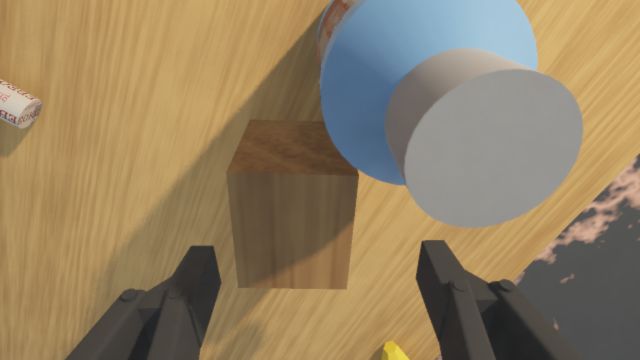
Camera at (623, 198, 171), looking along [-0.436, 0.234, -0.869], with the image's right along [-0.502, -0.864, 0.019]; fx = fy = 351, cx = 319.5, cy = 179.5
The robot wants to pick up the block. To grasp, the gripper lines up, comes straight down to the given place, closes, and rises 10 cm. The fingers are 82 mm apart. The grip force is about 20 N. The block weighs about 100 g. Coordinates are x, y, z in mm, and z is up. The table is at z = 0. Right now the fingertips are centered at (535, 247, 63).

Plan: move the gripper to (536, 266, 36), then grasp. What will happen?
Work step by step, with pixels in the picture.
Open fingertips: (199, 239) and (367, 235)
Their height above the table: 36 mm
Way in: clear.
The fingers overlap it by 21 mm from their tips.
Width at the pads: 50 mm
Once gripped, the pads press on it about 5° from head-on.
Weight: about 100 g
Center of mass: (295, 199), 17 mm horizontally from the middle of where it's gripped
The pads can hold that.
Answer: It's held firmly, and lifts cleanly.

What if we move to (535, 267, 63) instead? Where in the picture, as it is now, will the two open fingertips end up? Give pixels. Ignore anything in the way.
(180, 284) and (374, 279)

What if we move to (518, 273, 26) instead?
(215, 255) and (367, 252)

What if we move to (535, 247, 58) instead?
(220, 256) and (415, 252)

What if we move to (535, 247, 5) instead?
(242, 190) and (390, 187)

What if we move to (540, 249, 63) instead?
(207, 260) and (409, 255)

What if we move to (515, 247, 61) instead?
(248, 290) and (434, 285)
